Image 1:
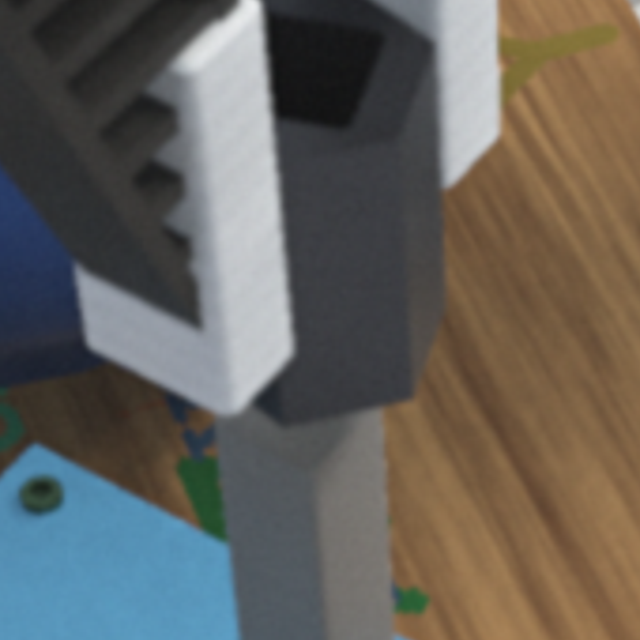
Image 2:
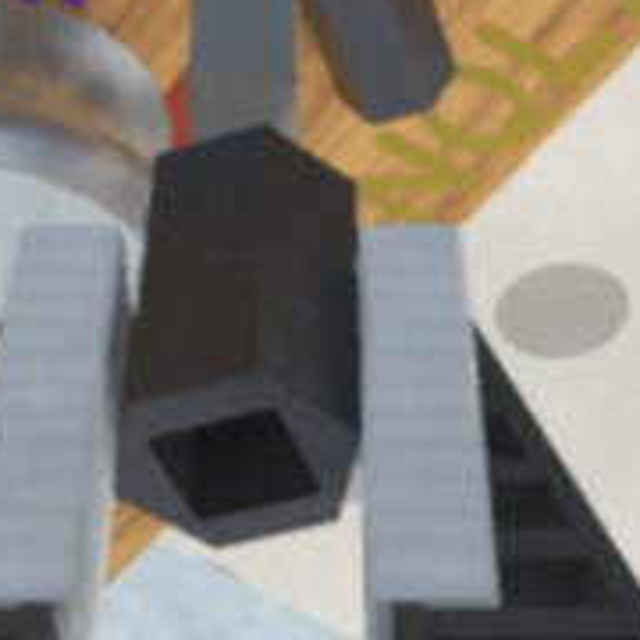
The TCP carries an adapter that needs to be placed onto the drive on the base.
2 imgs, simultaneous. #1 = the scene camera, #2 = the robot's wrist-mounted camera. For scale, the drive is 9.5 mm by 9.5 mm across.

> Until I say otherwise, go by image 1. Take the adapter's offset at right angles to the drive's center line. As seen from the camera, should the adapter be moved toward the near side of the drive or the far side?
far

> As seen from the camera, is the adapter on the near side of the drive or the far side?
near

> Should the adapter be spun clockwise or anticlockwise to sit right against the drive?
clockwise

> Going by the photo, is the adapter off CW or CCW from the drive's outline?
It's off 20° CCW.

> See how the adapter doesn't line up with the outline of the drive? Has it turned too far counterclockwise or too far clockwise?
counterclockwise

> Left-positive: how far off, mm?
-2.1 mm
